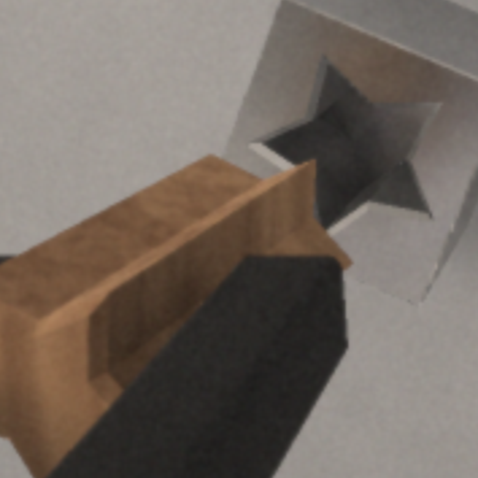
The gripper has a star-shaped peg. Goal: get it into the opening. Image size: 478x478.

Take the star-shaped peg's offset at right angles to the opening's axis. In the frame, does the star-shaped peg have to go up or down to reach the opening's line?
It has to go up in the frame.
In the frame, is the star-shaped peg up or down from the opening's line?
It's down from the line in the frame.
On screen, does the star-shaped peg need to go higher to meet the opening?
Yes
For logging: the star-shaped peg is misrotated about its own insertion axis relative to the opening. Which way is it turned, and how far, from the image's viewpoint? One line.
counterclockwise 23 degrees
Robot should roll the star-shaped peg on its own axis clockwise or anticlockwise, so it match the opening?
clockwise
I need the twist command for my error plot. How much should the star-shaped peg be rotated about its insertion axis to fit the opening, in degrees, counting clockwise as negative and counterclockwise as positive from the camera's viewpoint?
-23°
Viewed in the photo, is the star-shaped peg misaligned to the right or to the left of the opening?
Left
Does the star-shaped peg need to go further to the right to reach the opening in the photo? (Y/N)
Y
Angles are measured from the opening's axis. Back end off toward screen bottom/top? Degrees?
Toward screen top, 3°
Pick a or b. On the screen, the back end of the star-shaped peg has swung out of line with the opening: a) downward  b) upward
b
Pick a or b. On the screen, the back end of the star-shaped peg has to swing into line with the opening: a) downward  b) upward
a
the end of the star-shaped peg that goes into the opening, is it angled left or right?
right
